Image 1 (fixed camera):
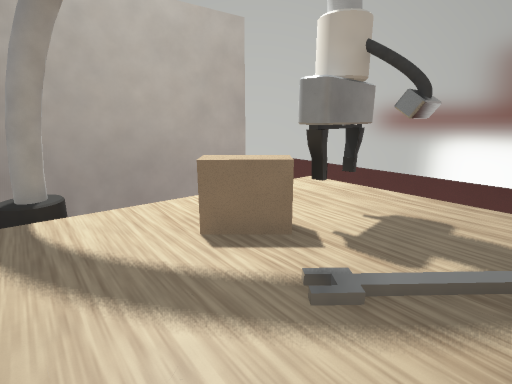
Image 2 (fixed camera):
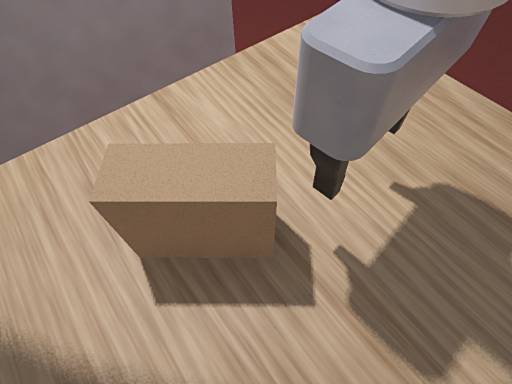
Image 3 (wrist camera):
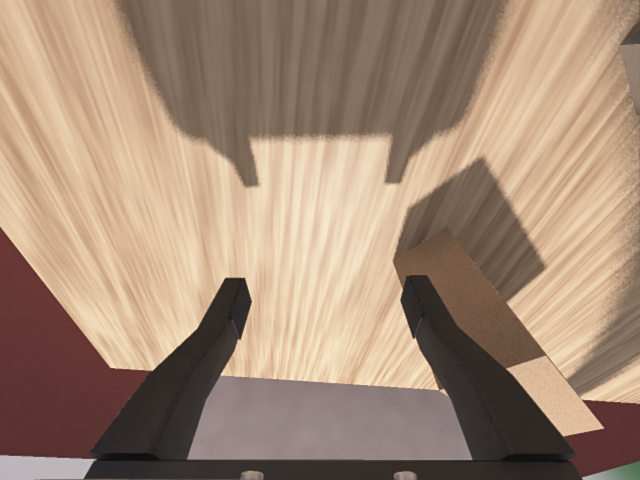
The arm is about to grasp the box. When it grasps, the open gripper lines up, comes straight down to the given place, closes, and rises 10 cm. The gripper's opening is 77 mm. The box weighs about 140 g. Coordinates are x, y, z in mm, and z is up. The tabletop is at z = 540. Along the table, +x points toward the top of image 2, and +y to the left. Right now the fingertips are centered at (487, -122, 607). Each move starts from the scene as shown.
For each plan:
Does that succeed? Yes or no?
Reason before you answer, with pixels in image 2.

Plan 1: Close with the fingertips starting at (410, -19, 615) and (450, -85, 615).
Open fingertips: (222, 241) and (318, 189)
Their height above the table: 75 mm
Way in: clear.
The fingers overlap it by 22 mm from their tips.
They meet a corner or a slope.
That's too steep for friction to hold.
Answer: No

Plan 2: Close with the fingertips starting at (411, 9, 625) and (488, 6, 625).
Open fingertips: (176, 234) and (194, 141)
Their height above the table: 85 mm
Way in: clear.
The fingers overlap it by 11 mm from their tips.
Width at the pads: 47 mm
Once gripped, the pads press on it head-on.
Weight: about 140 g
Center of mass: (199, 206), 3 mm horizontally from the middle of where it's gripped
The pads can hold that.
Answer: Yes

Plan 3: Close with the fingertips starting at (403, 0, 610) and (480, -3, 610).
Open fingertips: (194, 256) and (209, 162)
Their height above the table: 70 mm
Way in: clear.
The fingers overlap it by 27 mm from their tips.
Width at the pads: 47 mm
Once gripped, the pads press on it head-on.
Weight: about 140 g
Center of mass: (199, 206), 8 mm horizontally from the middle of where it's gripped
The pads can hold that.
Answer: Yes

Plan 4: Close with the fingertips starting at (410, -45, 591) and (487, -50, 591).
Open fingertips: (264, 255) and (268, 168)
Their height above the table: 51 mm
Way in: clear.
The fingers overlap it by 46 mm from their tips.
Width at the pads: 47 mm
Once gripped, the pads press on it head-on.
Weight: about 140 g
Center of mass: (199, 206), 56 mm horizontally from the middle of where it's gripped
The pads can hold that.
Answer: Yes

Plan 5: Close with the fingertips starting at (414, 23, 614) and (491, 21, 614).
Open fingertips: (160, 237) and (178, 148)
Their height above the table: 74 mm
Way in: clear.
The fingers overlap it by 23 mm from their tips.
Width at the pads: 47 mm
Once gripped, the pads press on it head-on.
Weight: about 140 g
Center of mass: (199, 206), 17 mm horizontally from the middle of where it's gripped
The pads can hold that.
Answer: Yes

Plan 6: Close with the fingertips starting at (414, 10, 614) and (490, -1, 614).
Open fingertips: (179, 237) and (207, 148)
Their height above the table: 74 mm
Way in: clear.
The fingers overlap it by 23 mm from their tips.
Width at the pads: 50 mm
Once gripped, the pads press on it about 10° from head-on.
Weight: about 140 g
Center of mass: (199, 206), 1 mm horizontally from the middle of where it's gripped
The pads can hold that.
Answer: Yes

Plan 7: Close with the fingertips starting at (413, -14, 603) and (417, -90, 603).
Open fingertips: (217, 246) and (329, 239)
Their height above the table: 63 mm
Way in: clear.
Between the pads: nothing. They close 4 mm to the side of it.
Answer: No

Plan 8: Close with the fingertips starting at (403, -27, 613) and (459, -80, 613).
Open fingertips: (235, 252) and (310, 180)
Their height above the table: 73 mm
Way in: clear.
The fingers overlap it by 24 mm from their tips.
They meet a corner or a slope.
That's too steep for friction to hold.
Answer: No
